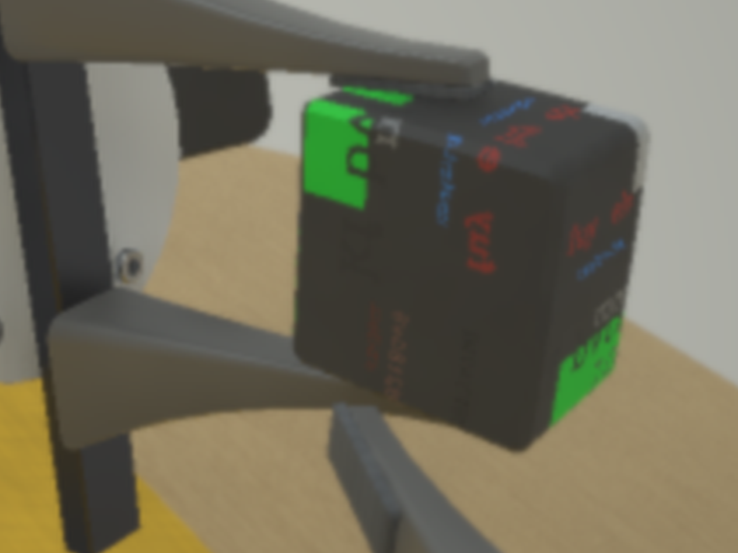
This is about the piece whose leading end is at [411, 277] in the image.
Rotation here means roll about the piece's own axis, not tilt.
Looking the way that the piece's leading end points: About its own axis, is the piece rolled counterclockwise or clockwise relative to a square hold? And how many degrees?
7.3° counterclockwise
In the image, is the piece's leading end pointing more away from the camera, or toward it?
Toward
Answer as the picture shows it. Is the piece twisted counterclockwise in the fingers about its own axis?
No
